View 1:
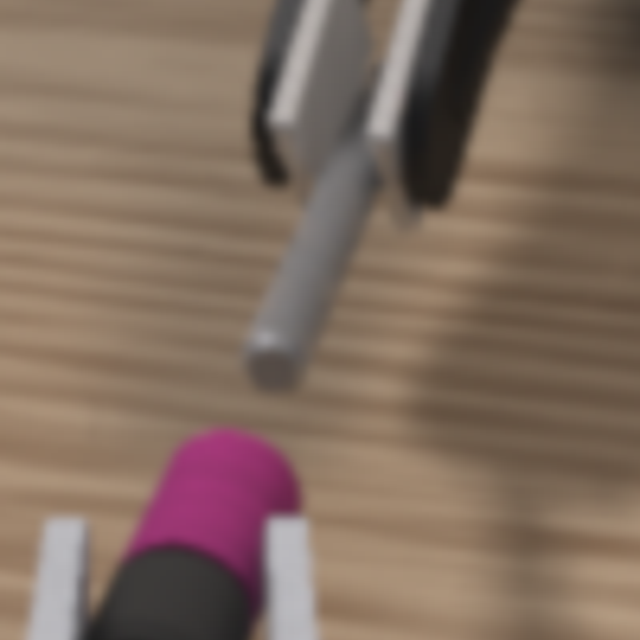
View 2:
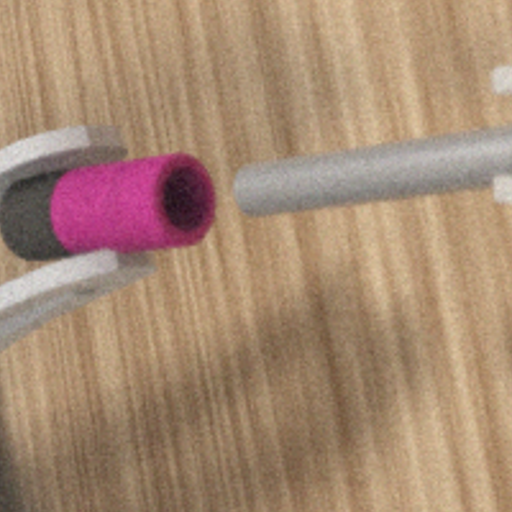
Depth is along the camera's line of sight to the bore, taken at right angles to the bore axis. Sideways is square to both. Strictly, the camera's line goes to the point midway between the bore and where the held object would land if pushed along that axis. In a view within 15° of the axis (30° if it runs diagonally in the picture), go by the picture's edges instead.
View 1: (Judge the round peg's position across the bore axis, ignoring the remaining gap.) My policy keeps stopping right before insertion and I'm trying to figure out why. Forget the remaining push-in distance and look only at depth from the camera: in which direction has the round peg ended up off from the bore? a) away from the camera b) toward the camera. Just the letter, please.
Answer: b
